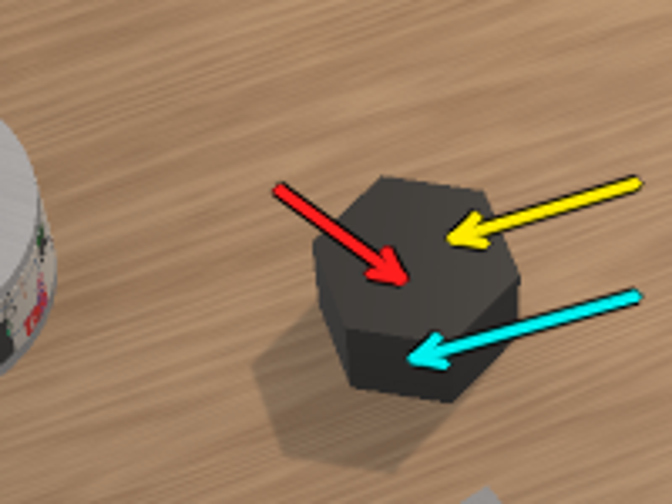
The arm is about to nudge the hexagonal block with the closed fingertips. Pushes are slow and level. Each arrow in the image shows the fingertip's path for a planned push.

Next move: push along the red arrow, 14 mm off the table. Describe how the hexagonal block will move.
It slides along with almost no turn.
